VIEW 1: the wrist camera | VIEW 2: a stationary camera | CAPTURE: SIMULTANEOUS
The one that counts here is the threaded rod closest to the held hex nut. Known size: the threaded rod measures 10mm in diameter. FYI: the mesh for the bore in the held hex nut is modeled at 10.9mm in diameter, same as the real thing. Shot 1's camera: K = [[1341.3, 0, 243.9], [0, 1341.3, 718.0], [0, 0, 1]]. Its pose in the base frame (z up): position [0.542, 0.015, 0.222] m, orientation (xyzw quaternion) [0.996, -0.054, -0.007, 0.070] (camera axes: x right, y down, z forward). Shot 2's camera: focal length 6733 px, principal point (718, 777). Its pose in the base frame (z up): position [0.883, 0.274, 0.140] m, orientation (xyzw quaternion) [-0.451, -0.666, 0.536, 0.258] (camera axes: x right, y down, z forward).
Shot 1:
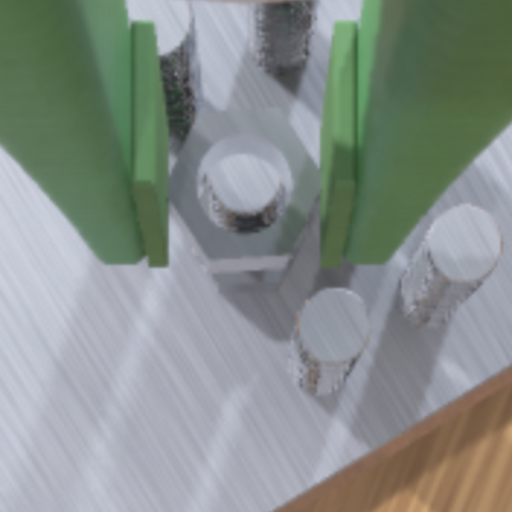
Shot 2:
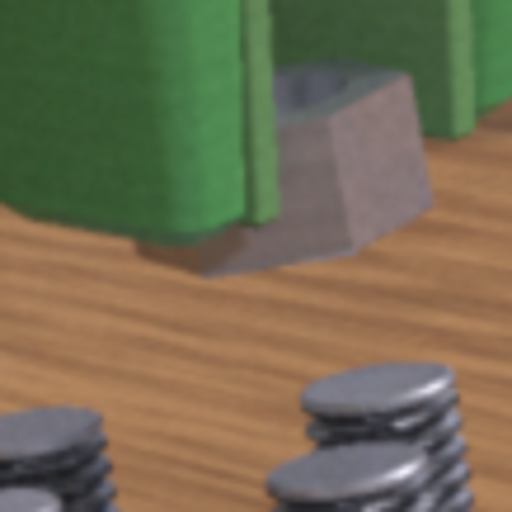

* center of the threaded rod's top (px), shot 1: (245, 173)
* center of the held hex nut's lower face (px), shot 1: (242, 201)
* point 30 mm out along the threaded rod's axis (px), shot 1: (243, 98)
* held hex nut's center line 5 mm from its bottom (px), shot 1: (243, 191)
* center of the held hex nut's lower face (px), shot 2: (285, 235)
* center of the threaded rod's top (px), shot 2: (376, 382)
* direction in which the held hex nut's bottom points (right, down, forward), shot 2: [0.17, 0.93, 0.32]
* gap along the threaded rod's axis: 9.0 mm
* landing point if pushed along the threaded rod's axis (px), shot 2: (309, 378)
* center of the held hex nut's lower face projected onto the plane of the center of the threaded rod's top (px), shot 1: (242, 219)

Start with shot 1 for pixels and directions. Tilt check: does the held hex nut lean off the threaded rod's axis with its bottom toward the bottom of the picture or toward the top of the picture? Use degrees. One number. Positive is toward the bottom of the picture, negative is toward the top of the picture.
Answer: 0

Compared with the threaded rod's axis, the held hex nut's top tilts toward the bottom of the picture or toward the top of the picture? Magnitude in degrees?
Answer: 0°

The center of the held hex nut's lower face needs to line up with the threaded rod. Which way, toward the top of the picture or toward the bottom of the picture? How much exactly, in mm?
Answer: 5.5 mm up

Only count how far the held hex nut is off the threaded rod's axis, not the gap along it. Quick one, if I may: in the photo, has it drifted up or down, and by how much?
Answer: Down, 5.5 mm

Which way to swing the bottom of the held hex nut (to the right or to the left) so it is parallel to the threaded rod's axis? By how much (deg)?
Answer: 2° right

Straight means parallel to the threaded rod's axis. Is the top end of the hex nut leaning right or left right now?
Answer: Right

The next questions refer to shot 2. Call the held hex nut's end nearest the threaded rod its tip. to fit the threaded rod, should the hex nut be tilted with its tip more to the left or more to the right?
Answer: left
